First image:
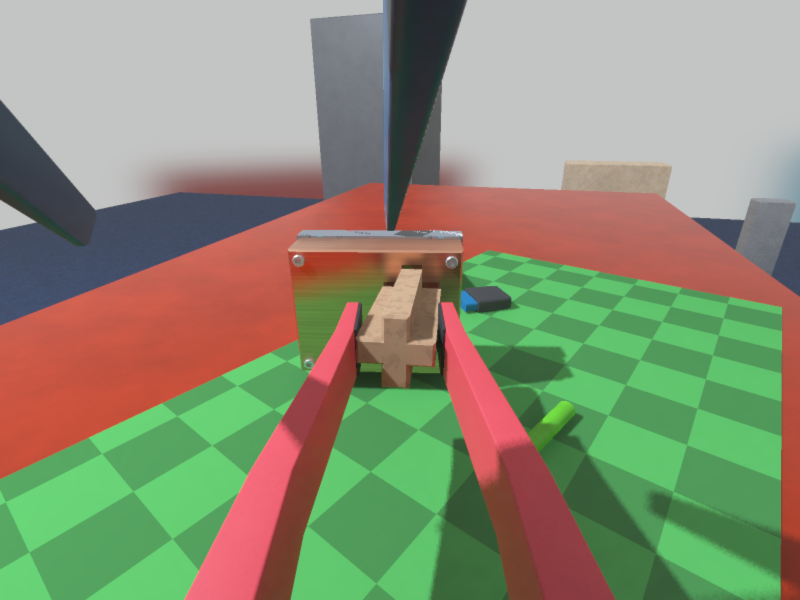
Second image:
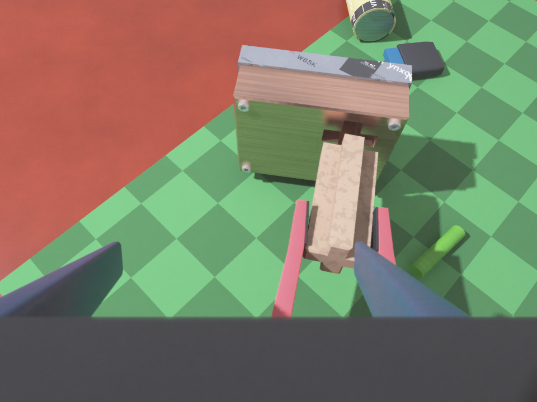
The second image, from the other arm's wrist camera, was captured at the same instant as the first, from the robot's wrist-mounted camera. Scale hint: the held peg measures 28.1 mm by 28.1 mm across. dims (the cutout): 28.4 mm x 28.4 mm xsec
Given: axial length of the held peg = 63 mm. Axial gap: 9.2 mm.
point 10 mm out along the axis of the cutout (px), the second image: (348,153)
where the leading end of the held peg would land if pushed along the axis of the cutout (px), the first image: (412,289)
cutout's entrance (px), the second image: (349,138)
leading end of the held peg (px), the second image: (349,151)
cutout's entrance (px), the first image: (411,291)

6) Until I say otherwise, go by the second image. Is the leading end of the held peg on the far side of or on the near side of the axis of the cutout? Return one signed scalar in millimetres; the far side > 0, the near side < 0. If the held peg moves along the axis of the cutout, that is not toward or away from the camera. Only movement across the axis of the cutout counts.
-1.0

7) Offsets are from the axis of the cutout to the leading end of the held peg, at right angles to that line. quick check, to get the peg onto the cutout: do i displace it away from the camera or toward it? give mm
away from the camera, 1.0 mm
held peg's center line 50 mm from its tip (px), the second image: (338,235)

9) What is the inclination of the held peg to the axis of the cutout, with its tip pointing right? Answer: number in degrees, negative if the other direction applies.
+3

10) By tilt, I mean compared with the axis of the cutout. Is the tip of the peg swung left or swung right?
It's swung right.
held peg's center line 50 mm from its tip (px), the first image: (399,338)
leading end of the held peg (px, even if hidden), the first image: (411,296)

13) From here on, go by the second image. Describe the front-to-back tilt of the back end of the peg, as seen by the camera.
Leaning toward the camera

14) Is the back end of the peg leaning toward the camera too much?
Yes
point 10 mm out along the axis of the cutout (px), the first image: (410,299)
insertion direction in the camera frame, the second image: [0.14, -0.88, 0.46]

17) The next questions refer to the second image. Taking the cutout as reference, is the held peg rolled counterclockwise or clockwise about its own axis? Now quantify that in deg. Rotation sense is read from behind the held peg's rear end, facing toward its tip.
clockwise, 1 deg
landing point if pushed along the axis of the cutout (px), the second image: (350,137)

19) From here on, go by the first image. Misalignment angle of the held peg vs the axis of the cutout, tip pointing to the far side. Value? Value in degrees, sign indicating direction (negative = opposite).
+4

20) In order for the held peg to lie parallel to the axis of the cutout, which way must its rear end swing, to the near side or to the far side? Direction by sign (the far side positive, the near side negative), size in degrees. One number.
+4
